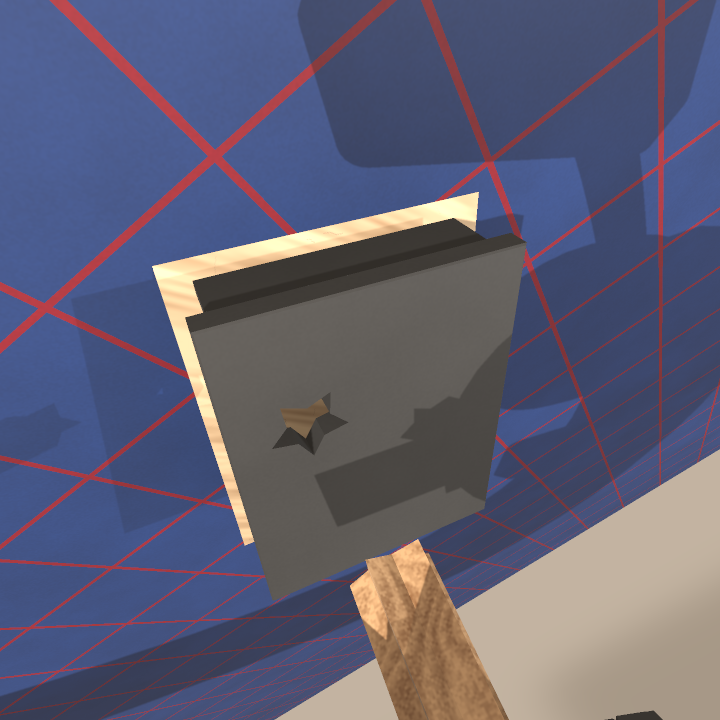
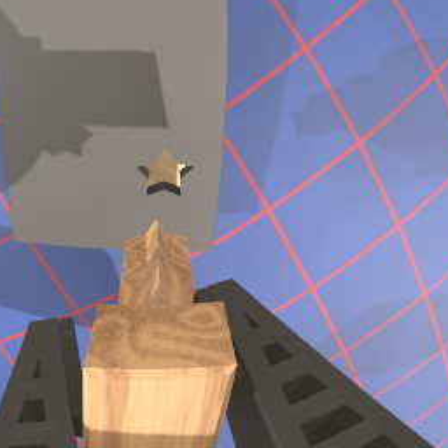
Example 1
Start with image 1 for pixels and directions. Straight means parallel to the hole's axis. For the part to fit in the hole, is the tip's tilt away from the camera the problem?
No
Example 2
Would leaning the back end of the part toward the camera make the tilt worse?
No
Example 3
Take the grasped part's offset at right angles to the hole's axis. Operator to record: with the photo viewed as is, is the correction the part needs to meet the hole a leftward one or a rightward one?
Leftward
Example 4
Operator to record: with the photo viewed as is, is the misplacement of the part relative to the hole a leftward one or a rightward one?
Rightward
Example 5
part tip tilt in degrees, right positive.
4.9
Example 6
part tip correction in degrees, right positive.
-4.9
